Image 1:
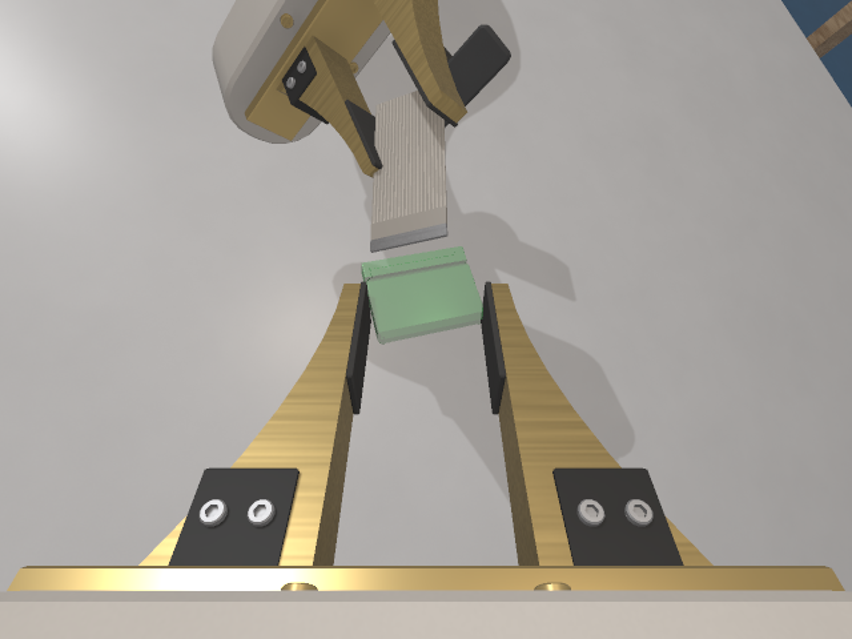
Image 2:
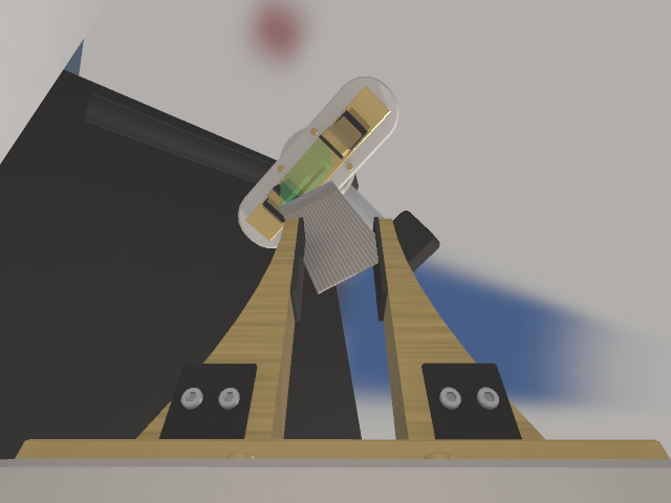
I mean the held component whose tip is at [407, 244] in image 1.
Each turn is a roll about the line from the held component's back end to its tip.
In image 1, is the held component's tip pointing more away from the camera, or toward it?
toward
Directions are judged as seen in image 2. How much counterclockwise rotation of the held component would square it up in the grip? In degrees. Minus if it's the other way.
-20
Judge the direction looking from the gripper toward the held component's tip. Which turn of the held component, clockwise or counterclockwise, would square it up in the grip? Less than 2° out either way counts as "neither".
clockwise
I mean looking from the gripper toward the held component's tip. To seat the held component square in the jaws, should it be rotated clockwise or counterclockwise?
clockwise
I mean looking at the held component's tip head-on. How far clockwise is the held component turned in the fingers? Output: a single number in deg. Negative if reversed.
20
